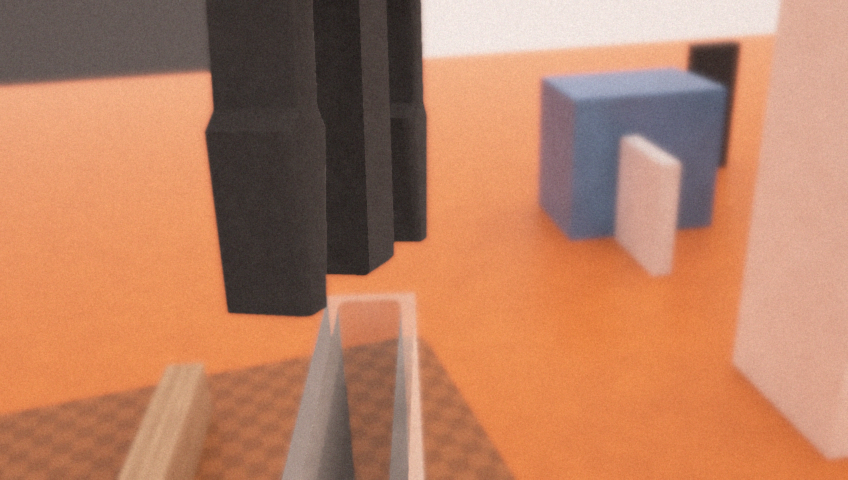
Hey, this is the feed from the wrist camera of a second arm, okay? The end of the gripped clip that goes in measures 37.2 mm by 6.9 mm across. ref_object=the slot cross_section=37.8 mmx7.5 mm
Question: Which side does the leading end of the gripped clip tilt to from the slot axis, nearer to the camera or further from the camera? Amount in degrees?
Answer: 13 degrees nearer
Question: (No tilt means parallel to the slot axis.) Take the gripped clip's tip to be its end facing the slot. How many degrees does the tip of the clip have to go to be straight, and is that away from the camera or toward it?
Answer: 13°, away from the camera
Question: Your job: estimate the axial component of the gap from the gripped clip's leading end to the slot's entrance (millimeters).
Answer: 13.5
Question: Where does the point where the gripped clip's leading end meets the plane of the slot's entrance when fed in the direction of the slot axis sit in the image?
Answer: [358, 390]
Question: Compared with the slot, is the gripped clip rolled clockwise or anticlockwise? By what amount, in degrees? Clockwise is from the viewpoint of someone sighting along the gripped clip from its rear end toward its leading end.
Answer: 14 degrees clockwise
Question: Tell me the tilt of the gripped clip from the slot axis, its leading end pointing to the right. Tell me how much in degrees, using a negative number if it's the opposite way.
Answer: -2
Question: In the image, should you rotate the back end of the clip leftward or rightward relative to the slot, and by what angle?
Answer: Leftward, 2°
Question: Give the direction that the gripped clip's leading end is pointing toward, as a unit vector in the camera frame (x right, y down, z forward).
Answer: [0.03, 0.98, 0.18]
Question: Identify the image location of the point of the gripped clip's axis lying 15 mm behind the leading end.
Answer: [340, 102]
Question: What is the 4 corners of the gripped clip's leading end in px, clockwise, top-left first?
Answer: [223, 313], [370, 235], [429, 236], [310, 318]
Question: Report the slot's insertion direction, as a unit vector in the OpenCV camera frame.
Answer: [0.04, 0.91, 0.40]
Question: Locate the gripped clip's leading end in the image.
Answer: [347, 267]
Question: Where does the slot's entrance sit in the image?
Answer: [357, 390]
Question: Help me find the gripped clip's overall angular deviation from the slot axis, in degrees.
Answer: 14
